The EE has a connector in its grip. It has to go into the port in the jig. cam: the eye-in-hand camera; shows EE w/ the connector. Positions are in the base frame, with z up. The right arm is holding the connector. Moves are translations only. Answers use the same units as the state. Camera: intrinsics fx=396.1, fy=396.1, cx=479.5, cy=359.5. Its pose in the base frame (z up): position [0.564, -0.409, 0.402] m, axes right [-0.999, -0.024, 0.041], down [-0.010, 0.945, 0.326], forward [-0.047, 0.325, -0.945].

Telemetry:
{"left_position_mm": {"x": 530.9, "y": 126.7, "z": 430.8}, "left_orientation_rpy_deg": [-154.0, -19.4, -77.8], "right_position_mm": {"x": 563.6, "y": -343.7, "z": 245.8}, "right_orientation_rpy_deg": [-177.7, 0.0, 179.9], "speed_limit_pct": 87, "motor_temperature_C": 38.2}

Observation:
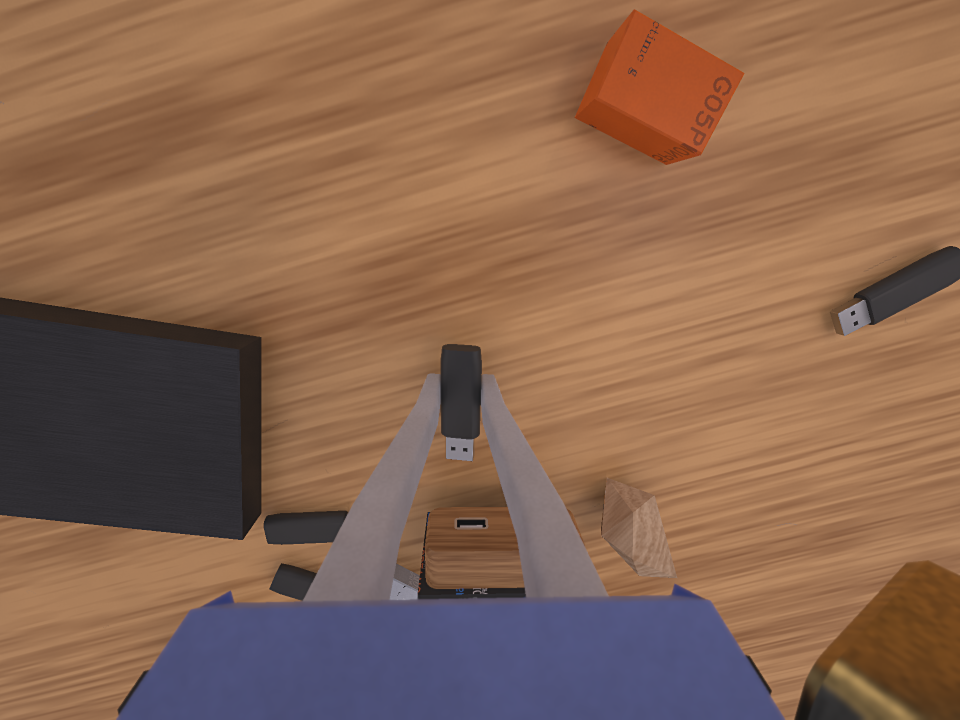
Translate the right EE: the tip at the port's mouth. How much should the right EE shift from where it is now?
{"x": -5.1, "y": 25.8, "z": 11.2}
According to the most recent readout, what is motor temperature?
38.2 C
